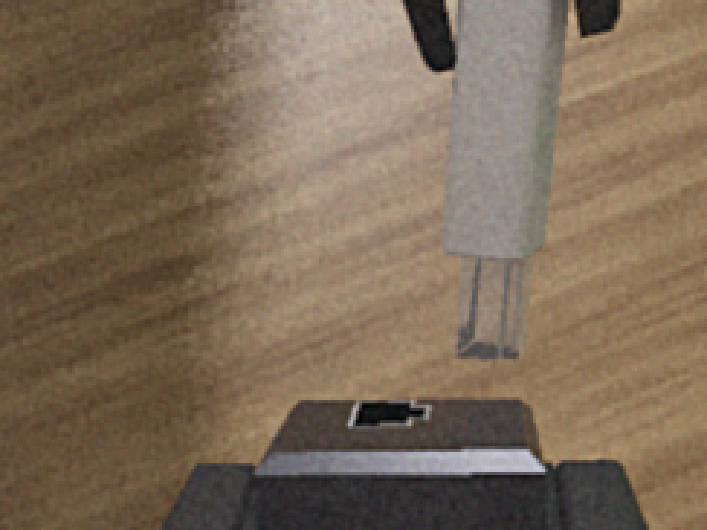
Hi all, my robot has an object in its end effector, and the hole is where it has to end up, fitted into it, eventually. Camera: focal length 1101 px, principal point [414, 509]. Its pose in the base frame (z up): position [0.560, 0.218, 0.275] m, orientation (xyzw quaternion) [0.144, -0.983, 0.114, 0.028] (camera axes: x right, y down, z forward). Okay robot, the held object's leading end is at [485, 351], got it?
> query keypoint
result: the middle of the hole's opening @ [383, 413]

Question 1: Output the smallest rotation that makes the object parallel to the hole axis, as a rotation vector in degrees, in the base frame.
[2, 3, 4]
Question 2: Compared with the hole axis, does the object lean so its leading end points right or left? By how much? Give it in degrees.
5° left
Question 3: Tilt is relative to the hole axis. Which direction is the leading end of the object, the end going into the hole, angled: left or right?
left
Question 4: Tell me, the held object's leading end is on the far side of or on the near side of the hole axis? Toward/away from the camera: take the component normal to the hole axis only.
Far side
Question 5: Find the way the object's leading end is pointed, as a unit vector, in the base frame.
[-0.22, 0.79, -0.58]
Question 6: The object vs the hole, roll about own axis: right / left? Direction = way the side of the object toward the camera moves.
Left
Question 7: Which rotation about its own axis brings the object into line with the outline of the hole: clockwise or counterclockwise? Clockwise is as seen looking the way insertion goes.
Counterclockwise
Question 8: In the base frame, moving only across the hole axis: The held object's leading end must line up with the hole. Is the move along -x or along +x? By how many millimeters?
13 mm +x
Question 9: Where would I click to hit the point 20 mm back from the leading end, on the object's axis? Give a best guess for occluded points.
[497, 214]
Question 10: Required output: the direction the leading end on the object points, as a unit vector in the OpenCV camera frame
[-0.06, 0.92, 0.38]
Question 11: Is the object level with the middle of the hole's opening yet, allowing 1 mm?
No
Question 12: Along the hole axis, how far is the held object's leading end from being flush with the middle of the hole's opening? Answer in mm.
5 mm
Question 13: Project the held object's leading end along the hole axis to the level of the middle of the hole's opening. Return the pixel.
[485, 383]
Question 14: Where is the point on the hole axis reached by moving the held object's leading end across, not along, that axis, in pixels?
[381, 378]
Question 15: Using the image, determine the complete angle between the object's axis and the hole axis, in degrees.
5
